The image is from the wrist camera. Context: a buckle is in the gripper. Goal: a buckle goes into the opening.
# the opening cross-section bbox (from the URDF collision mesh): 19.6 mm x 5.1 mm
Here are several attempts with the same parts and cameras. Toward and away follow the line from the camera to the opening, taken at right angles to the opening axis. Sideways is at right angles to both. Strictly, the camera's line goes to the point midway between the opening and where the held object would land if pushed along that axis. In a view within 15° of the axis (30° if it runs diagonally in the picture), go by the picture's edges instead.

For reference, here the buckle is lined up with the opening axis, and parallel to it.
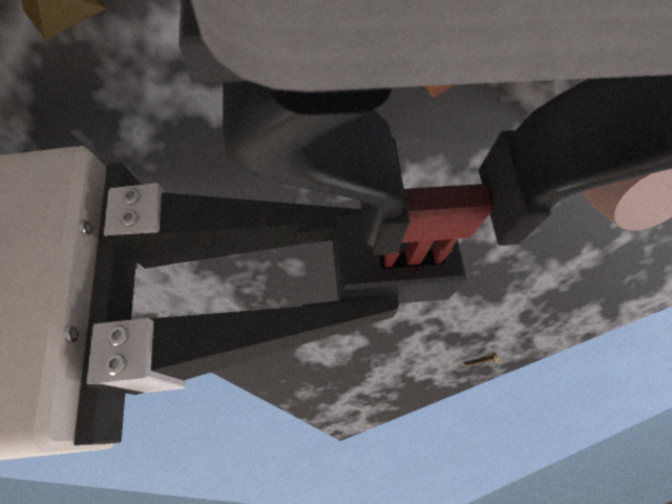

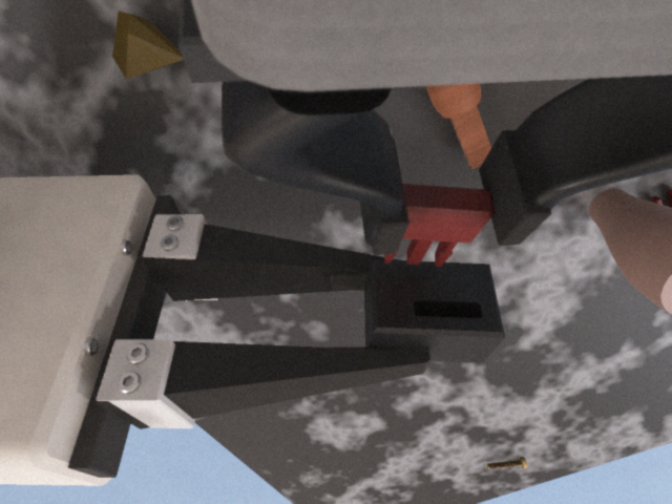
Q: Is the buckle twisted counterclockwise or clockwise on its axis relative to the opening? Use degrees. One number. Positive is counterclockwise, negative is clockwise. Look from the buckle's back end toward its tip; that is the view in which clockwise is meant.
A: -2
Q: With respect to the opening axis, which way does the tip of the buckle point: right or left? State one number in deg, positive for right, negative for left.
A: -5
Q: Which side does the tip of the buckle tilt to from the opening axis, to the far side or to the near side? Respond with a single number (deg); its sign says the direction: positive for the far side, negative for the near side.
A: 11
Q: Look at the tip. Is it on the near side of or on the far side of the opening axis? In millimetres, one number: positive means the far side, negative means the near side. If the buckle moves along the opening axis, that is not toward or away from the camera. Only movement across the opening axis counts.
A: 9
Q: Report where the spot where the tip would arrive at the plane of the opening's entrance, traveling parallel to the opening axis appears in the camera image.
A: (410, 265)
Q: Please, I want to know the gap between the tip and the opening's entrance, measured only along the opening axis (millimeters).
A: 4

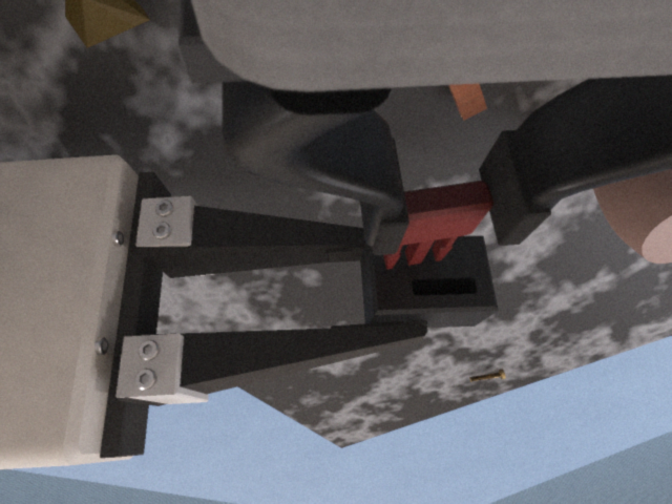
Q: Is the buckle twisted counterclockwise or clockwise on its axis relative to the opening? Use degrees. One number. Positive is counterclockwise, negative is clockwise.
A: 8
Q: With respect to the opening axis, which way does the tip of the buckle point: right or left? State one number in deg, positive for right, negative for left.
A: 1
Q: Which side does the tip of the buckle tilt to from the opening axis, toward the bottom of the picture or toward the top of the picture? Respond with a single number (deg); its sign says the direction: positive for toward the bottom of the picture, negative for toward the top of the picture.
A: 0
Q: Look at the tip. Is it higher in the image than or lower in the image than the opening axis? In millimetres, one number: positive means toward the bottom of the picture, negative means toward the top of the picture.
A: -8
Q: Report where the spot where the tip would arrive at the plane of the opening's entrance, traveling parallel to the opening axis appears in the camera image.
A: (410, 261)
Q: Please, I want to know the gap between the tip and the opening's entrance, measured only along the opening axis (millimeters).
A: 3

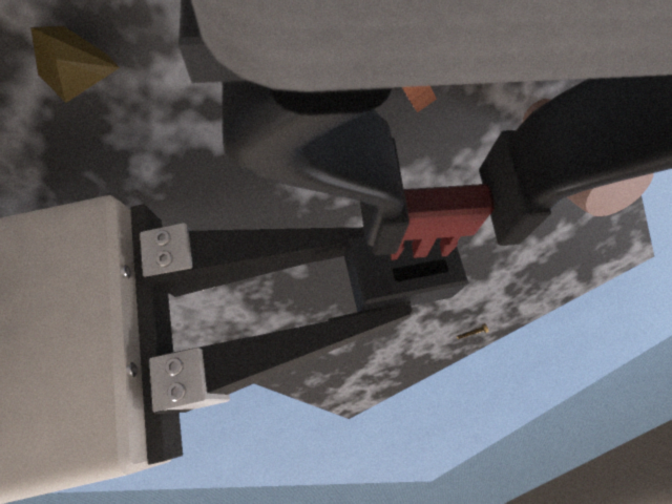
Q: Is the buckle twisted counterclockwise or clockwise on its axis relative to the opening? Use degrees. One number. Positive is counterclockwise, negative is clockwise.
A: -8
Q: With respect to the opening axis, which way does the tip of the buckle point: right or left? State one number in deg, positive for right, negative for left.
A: 4
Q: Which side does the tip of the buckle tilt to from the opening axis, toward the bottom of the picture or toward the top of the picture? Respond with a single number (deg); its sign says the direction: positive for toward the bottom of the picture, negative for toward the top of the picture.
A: -1
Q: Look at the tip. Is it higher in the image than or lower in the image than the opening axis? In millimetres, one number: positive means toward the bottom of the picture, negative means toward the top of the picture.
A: 1
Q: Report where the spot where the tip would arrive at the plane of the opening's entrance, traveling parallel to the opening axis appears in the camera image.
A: (404, 271)
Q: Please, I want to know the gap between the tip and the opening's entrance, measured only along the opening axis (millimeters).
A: 21

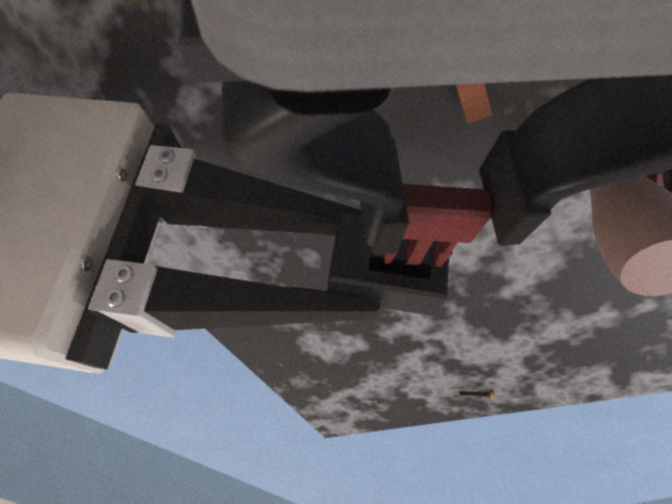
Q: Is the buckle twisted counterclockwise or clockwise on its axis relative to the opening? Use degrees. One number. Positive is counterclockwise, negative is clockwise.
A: 5
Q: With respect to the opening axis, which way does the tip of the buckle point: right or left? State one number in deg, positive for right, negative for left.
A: 0
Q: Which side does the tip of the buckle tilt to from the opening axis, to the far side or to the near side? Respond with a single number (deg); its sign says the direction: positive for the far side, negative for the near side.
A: 0
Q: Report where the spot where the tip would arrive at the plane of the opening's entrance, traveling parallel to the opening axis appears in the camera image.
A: (407, 267)
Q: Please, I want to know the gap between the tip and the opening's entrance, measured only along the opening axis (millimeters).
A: 8

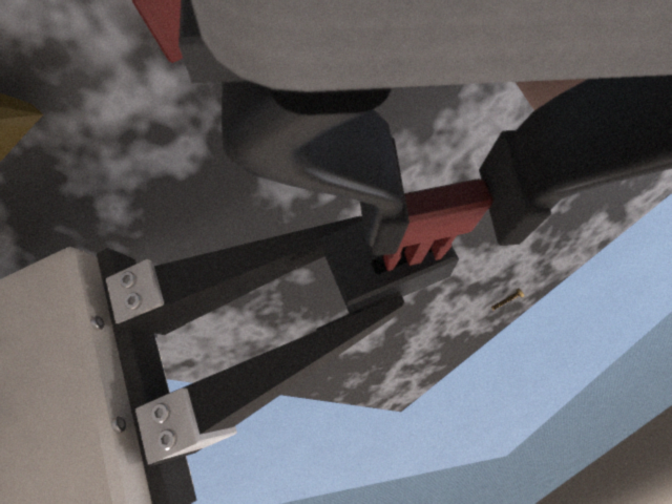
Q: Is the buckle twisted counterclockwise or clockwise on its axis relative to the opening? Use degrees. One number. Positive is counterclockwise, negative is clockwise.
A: -8
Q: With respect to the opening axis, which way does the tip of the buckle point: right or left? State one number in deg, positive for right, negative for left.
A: -7
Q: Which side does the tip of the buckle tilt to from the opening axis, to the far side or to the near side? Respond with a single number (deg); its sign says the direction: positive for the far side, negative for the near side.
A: -6
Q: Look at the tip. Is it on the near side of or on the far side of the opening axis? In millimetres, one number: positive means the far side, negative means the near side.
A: -1
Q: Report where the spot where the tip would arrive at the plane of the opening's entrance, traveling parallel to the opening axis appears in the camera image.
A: (411, 262)
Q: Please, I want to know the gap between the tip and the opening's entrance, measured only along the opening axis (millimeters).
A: 4

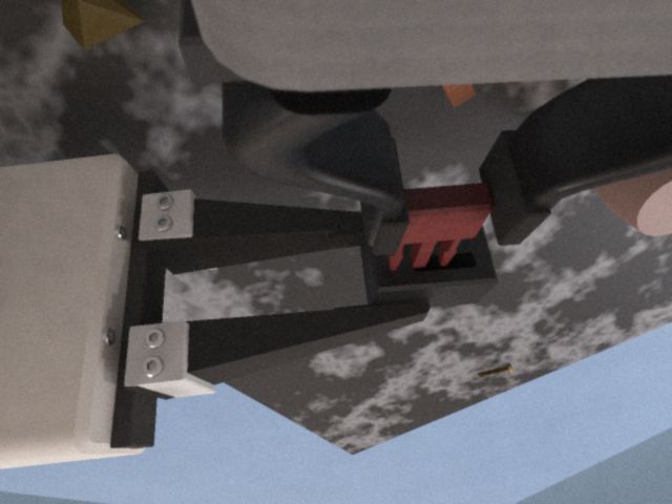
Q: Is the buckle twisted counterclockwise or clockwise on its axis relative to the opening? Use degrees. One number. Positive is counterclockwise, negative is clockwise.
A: 0
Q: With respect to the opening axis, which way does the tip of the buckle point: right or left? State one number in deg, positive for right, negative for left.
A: 2
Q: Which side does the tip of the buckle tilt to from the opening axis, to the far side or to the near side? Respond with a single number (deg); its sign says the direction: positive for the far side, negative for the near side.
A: 1
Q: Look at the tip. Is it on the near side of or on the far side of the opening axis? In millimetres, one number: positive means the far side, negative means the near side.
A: -5
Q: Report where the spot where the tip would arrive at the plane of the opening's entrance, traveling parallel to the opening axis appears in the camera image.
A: (415, 264)
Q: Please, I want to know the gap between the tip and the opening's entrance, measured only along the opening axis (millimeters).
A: 2

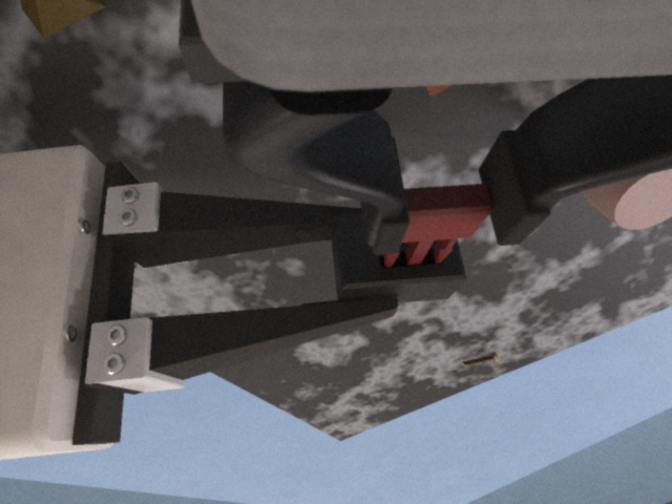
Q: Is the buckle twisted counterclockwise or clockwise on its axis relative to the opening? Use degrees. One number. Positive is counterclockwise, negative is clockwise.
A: 0
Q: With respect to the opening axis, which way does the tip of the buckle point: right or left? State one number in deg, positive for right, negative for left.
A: 0
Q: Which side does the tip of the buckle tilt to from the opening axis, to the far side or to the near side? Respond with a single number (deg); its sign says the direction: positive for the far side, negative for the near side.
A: 0
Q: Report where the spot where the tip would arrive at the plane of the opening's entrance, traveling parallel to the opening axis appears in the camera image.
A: (412, 258)
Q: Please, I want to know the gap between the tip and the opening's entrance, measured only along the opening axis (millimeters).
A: 0
